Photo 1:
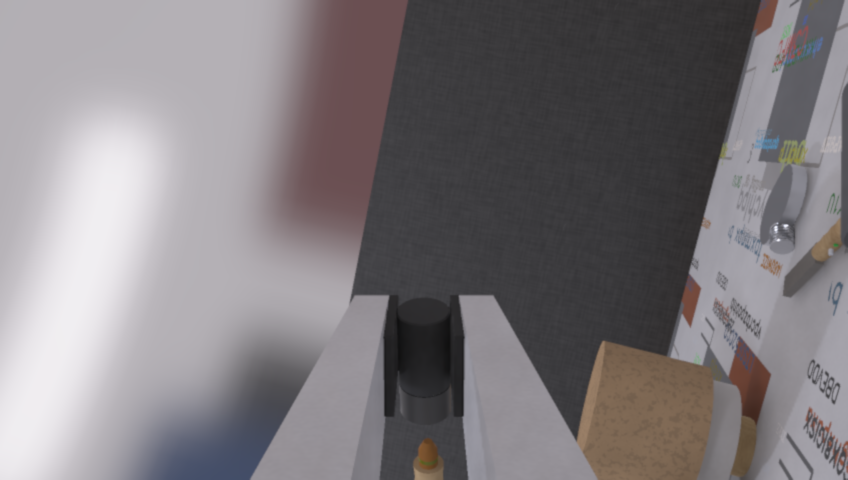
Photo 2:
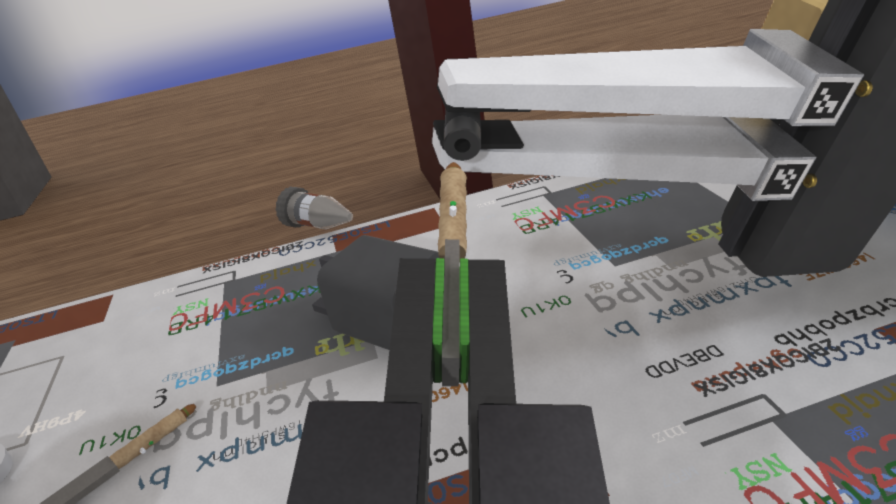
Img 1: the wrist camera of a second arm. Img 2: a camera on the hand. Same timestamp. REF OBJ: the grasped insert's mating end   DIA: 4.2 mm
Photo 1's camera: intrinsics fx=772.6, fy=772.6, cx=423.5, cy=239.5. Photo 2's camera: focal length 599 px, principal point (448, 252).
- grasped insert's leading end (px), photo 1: (427, 441)
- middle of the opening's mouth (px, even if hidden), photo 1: (425, 409)
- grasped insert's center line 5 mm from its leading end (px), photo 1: (428, 459)
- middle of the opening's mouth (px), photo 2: (462, 145)
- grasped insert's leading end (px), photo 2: (453, 165)
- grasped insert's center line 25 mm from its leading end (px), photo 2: (452, 224)
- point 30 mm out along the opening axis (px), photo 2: (461, 210)
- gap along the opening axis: 10.1 mm
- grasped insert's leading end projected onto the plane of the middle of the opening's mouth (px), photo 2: (454, 145)
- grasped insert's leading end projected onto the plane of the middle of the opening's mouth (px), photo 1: (426, 403)
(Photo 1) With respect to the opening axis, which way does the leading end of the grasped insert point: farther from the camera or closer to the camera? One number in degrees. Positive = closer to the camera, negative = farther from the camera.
-1
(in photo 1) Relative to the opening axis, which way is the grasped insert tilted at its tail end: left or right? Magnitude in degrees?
0°
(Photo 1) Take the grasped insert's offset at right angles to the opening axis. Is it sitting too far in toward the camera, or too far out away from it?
Too far out away from it
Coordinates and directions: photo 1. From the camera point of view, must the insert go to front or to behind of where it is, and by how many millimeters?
To front, 2.2 mm
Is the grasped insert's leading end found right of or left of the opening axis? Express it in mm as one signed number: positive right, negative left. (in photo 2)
-2.2
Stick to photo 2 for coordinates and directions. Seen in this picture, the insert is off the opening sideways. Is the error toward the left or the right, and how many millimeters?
Toward the left, 2.2 mm
